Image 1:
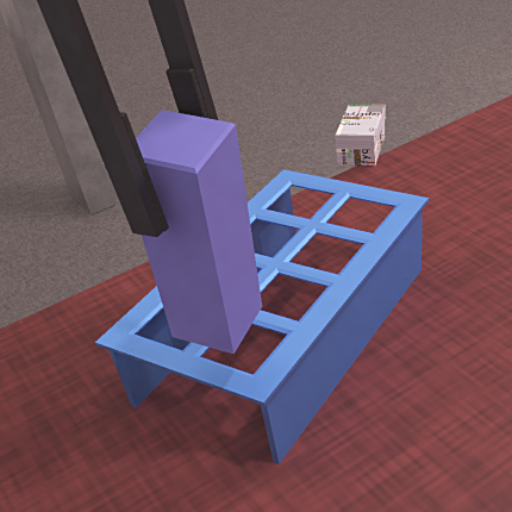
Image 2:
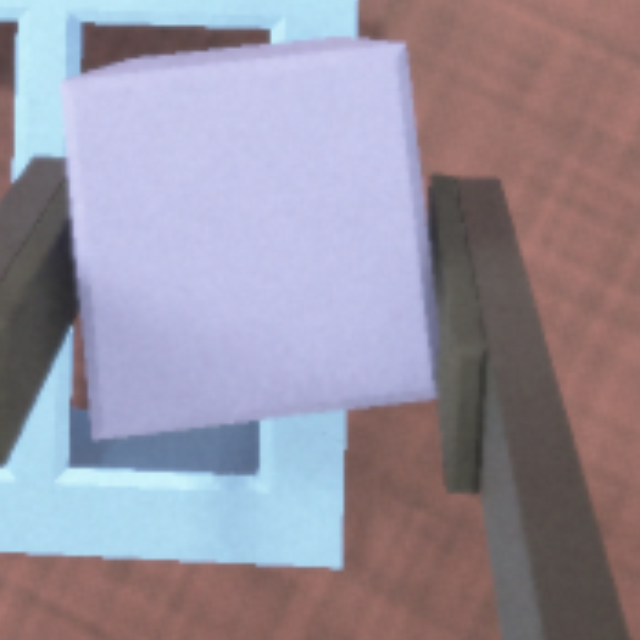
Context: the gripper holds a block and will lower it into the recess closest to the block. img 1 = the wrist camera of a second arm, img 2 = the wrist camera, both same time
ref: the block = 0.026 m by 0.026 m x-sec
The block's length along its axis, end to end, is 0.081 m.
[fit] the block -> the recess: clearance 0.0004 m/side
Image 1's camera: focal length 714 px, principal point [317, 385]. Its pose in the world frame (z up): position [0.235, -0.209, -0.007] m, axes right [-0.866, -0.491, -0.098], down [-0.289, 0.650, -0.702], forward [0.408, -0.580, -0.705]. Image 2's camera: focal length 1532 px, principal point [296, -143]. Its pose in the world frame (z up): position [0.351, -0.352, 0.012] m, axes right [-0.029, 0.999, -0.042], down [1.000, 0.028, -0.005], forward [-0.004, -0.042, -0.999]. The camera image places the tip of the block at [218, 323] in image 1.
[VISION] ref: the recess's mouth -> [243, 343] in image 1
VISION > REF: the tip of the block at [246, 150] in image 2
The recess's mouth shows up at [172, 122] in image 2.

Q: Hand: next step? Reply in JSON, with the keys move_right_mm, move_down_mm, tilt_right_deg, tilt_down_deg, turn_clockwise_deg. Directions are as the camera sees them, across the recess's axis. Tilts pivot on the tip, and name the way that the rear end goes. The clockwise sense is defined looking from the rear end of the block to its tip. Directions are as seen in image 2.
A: {"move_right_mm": -11.8, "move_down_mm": -0.1, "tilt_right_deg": -5, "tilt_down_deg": 6, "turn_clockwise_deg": 8}
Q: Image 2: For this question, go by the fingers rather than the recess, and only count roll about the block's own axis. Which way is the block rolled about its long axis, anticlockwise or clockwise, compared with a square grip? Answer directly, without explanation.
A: anticlockwise
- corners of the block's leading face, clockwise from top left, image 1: [204, 295], [259, 309], [233, 353], [176, 337]
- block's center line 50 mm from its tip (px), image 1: [195, 220]
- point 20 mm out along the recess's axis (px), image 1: [235, 306]
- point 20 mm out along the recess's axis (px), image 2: [153, 148]
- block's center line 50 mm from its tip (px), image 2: [249, 194]
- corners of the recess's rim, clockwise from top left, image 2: [80, 23], [271, 29], [265, 221], [74, 214]
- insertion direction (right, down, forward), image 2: [0.04, 0.00, 1.00]
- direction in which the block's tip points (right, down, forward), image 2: [-0.04, 0.11, 0.99]
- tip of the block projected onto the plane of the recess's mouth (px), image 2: [257, 123]
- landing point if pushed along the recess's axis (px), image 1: [228, 361]
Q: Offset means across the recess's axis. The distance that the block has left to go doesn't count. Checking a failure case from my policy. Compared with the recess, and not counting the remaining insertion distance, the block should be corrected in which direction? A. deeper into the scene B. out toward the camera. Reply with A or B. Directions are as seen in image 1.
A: A
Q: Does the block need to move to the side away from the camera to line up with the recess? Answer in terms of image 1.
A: Yes
